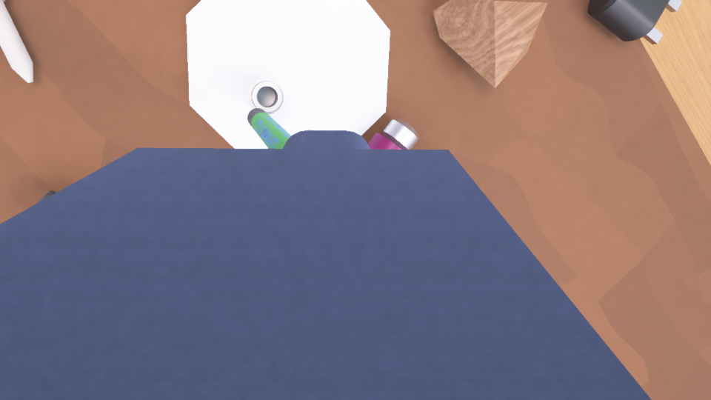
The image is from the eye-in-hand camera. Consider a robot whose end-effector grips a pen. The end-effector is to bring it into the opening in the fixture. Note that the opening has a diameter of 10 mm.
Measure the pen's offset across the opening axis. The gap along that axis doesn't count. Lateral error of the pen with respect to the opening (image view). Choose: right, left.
Left

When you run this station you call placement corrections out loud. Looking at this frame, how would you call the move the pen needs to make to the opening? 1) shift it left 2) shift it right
2

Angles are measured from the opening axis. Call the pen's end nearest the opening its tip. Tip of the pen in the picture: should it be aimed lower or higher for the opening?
lower

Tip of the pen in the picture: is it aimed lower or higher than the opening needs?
higher

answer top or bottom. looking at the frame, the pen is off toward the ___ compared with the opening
bottom

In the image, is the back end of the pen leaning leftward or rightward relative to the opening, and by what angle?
Rightward, 8°
